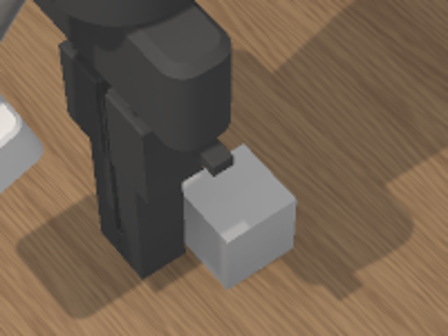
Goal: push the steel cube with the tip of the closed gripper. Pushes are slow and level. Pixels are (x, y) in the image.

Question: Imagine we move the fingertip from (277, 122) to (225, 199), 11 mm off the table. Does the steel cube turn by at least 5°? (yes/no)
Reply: yes
